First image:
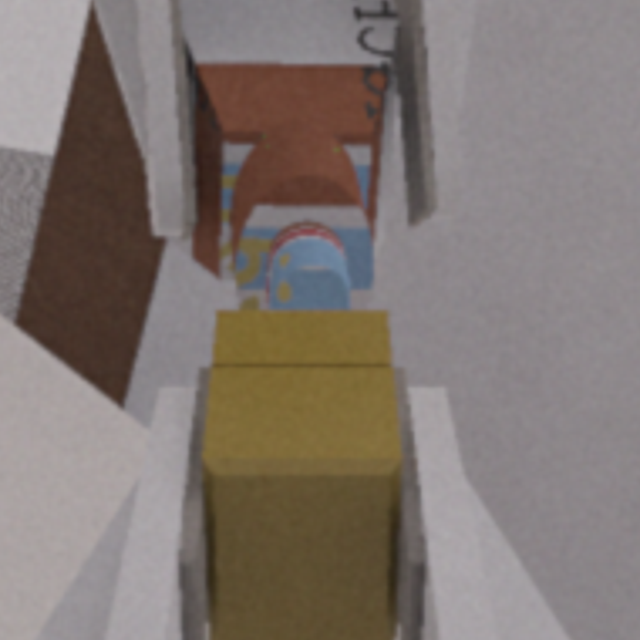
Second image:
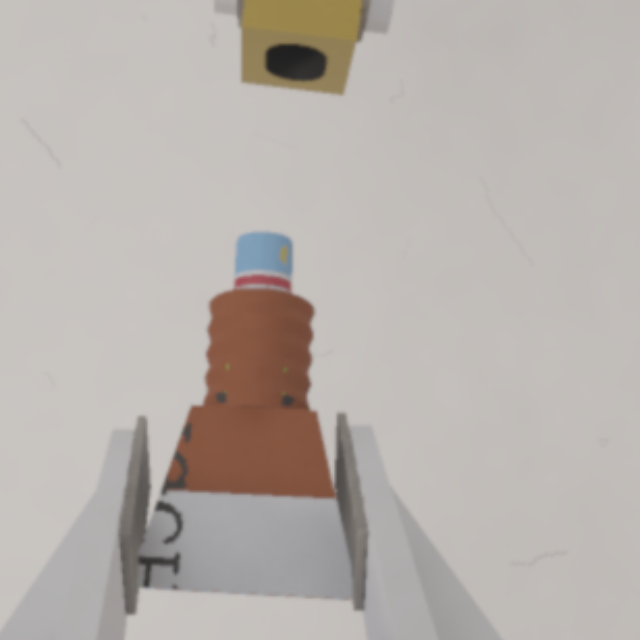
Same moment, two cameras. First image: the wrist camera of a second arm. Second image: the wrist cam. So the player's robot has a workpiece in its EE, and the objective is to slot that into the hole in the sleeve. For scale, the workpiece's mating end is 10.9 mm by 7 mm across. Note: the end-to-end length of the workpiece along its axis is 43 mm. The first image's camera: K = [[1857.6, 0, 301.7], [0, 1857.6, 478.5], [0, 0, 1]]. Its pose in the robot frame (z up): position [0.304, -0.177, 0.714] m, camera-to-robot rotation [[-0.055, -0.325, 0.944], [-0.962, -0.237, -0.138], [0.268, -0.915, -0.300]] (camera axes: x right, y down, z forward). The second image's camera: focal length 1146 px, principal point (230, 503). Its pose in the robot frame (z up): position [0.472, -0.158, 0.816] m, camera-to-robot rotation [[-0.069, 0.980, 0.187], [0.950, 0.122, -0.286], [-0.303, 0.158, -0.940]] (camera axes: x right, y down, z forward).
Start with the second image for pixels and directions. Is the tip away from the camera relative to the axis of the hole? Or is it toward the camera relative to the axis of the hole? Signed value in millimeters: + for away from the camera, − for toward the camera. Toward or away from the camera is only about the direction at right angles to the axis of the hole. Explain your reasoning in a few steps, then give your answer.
The second image: tip at (265, 245), hole at (295, 63)
The first image: tip at (311, 316), hole at (302, 408)
Let g be the gap along the axis, d the offset away from the second image's camera, and s the offset to the right in the second image
s ≈ -0.8 mm
In the second image it looks 21.1 mm out along the axis: 0.93 g + 0.37 d = 21.1
In the first image it looks 8.3 mm out along the axis: 0.47 g - 0.88 d - 0.01 s = 8.3
Solving: g = 21.8 mm, d = 2.2 mm
Answer: 2.2
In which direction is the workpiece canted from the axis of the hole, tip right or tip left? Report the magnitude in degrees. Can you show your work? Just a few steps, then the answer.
Tip at (265, 245)
30 mm back along its center line: (252, 488)
If it were straight, that would be at (233, 487)
The difference has a component of 18.1 px right
At about 8.23 px/mm, that's 18.1 / 8.23 = 2.2 mm
Its rear end leans asin(2.2 / 30) = 4° that way, so its tip points left
Answer: 4° left
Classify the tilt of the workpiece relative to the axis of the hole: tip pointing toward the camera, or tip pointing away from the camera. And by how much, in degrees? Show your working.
If it were straight, the workpiece would be seen about 77° from end-on
It's seen about 72° from end-on
Its rear end leans 77 - 72 = 5° toward the camera, so its tip points away from the camera
Answer: 5° away
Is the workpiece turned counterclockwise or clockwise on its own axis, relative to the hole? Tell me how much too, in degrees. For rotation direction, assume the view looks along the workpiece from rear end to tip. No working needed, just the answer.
3° counterclockwise
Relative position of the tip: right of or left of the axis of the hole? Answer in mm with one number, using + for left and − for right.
0.8
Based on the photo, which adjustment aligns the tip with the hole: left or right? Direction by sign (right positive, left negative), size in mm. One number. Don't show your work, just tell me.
0.8
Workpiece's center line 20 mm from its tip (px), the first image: (295, 216)
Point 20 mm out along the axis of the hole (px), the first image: (302, 302)
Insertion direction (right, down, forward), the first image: [0.00, 0.50, -0.86]
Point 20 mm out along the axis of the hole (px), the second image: (274, 227)
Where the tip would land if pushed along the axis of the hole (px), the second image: (288, 69)
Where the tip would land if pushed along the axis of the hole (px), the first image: (312, 433)
